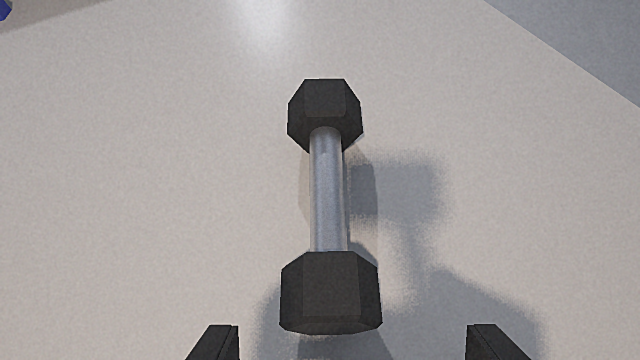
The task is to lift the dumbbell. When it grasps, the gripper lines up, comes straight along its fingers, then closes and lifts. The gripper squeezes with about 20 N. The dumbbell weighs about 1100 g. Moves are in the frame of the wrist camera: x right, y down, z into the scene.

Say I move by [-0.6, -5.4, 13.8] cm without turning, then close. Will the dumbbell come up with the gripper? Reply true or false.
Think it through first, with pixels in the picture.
Open fingertips: [274, 186] and [379, 185]
Their height above the table: 1.7 cm
Way in: clear.
The fingers overlap it by 3.5 cm from their tips.
Width at the pads: 2.3 cm
Once gripped, the pads press on it head-on.
Weight: about 1100 g
Center of mass: [326, 193]
The pads can hold that.
Answer: true

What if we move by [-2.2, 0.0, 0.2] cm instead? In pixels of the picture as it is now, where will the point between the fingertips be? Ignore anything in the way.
[288, 346]

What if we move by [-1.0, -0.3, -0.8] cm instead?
[323, 350]
